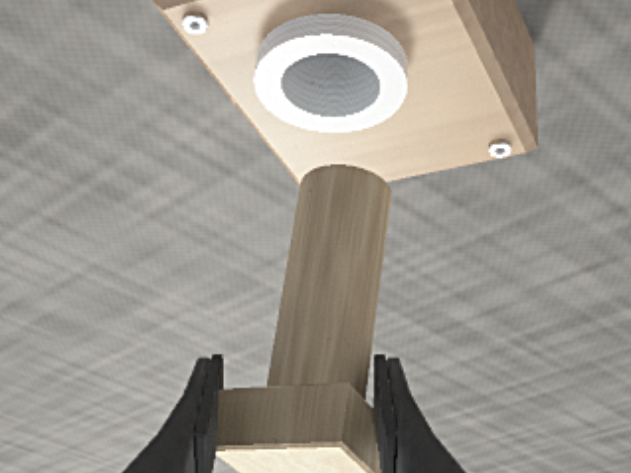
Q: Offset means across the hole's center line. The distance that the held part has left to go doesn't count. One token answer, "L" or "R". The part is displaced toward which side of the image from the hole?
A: R

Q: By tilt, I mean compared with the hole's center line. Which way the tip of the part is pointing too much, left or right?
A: It points too much to the right.

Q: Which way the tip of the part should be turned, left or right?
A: It should be turned to the left.

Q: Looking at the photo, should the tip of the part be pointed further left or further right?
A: It should be pointed further left.

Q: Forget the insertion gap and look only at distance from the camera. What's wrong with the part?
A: Too close to the camera.

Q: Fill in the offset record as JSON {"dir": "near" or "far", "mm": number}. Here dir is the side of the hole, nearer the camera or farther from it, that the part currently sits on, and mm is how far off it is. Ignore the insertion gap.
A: {"dir": "near", "mm": 3}

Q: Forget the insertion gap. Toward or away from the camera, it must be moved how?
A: Away from the camera
